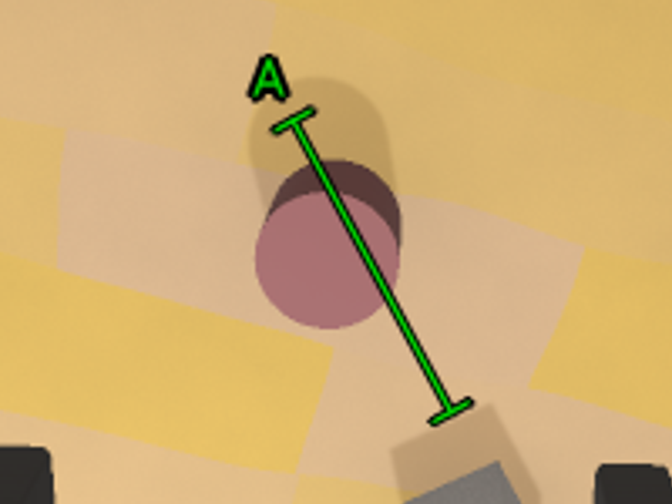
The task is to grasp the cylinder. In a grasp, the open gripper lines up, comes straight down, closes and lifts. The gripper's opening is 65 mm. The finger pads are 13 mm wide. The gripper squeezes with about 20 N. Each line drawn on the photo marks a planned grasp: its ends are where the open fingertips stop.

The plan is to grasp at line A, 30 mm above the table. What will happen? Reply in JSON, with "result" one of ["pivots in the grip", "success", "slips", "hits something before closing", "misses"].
{"result": "misses"}
